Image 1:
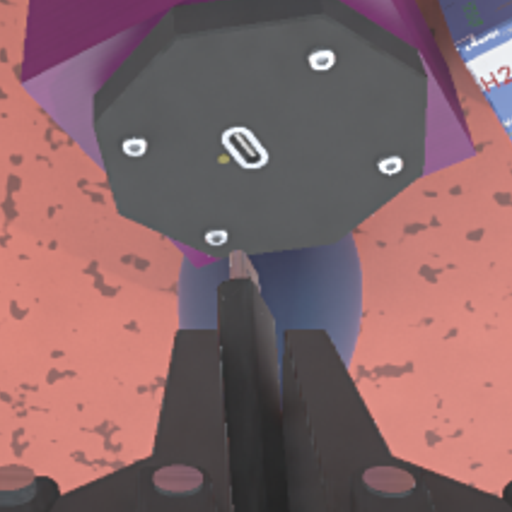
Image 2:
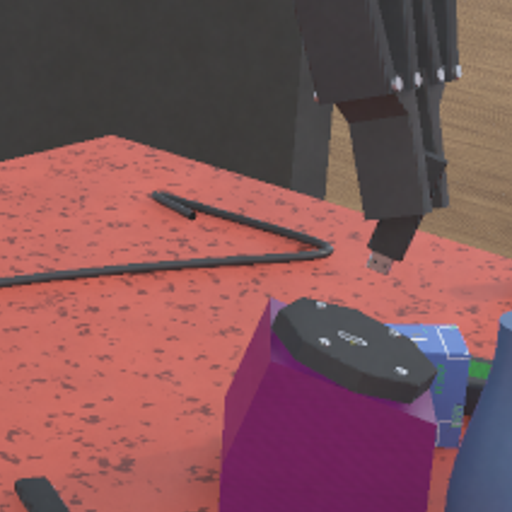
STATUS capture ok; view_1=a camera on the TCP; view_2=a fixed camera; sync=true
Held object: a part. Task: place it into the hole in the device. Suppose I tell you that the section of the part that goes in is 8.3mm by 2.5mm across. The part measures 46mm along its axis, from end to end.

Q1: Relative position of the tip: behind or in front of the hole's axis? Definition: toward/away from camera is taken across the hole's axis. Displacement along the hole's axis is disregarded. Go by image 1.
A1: In front
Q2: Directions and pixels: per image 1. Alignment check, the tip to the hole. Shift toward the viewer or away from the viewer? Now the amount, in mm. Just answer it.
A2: 2.2 mm away
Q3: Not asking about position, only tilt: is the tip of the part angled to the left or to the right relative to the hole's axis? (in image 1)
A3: Right
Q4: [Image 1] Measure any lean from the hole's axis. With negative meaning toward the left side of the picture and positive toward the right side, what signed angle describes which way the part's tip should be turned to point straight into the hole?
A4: -3°
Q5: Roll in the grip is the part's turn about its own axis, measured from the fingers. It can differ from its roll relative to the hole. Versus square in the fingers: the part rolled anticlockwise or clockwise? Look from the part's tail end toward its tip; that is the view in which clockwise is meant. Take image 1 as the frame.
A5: Anticlockwise
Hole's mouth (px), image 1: (245, 148)
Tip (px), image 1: (244, 265)
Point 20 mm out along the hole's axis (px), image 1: (257, 235)
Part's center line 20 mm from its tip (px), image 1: (250, 379)
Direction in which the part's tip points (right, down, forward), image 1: [0.02, -0.69, 0.73]
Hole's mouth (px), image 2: (352, 338)
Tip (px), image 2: (376, 270)
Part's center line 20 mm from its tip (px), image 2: (399, 220)
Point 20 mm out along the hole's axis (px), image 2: (375, 290)
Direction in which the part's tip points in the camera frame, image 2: [-0.30, 0.84, 0.46]
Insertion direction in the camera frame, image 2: [-0.33, 0.85, 0.41]
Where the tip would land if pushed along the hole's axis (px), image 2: (344, 337)
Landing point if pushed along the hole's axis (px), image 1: (228, 141)
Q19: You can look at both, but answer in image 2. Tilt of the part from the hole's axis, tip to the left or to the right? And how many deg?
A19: 1° right
